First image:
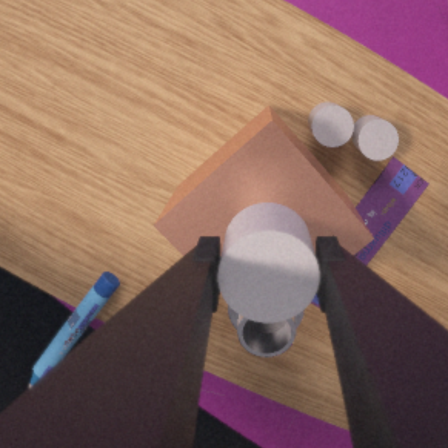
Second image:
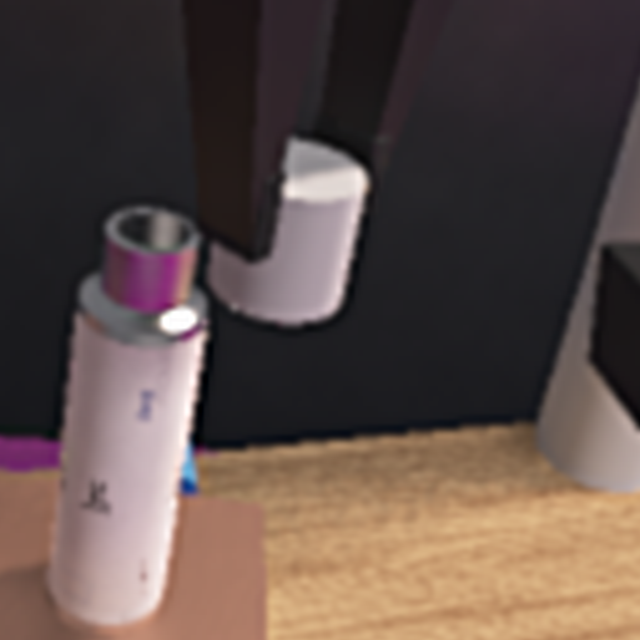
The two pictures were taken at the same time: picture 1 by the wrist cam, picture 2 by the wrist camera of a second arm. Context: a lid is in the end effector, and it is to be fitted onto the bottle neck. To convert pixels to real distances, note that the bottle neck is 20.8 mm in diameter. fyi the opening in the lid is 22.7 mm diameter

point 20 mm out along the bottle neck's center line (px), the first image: (267, 365)
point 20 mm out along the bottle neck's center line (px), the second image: (164, 148)
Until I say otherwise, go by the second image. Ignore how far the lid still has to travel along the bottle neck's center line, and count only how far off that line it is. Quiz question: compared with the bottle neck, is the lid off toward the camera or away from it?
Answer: Toward it
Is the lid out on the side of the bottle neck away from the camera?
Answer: No
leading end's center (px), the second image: (273, 286)
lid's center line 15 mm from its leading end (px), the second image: (286, 221)
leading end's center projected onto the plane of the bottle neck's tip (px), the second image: (271, 298)
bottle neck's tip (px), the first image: (266, 333)
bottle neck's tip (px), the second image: (153, 230)
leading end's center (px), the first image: (267, 243)
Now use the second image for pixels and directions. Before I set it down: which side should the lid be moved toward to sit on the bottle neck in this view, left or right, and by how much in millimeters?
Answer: Left, 27.5 millimeters
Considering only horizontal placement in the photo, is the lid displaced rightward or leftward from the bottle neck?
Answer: It's displaced rightward.
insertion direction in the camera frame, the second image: [-0.13, 0.88, 0.45]
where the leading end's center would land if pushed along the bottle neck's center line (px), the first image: (267, 240)
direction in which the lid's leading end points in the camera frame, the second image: [-0.13, 0.88, 0.45]
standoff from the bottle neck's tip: 2.9 mm
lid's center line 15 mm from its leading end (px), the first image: (268, 261)
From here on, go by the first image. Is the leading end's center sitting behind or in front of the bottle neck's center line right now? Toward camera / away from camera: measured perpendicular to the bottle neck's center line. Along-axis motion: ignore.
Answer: in front
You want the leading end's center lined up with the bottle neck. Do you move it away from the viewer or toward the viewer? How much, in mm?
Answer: 34.8 mm away
